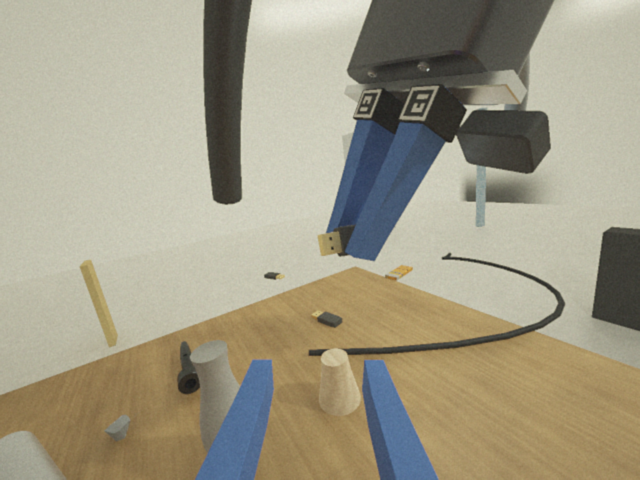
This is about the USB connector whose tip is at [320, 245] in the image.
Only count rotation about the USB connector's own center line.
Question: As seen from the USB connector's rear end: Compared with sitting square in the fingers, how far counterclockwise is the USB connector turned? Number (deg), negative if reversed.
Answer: -28
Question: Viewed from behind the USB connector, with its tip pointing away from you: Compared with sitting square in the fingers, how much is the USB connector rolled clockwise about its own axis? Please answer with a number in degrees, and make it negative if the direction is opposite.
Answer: 28
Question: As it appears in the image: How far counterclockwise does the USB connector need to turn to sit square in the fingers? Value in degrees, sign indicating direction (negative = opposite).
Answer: -28
